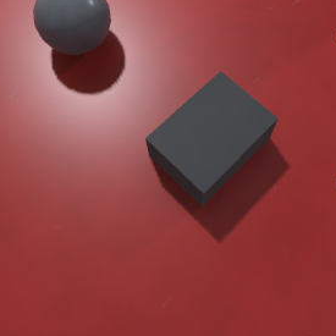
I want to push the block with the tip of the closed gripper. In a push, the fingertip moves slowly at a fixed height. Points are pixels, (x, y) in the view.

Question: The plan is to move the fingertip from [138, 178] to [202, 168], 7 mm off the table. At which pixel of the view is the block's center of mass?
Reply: [211, 137]

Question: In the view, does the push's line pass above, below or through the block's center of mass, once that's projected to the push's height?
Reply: Below it

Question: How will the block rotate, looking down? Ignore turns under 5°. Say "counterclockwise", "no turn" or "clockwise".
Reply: counterclockwise
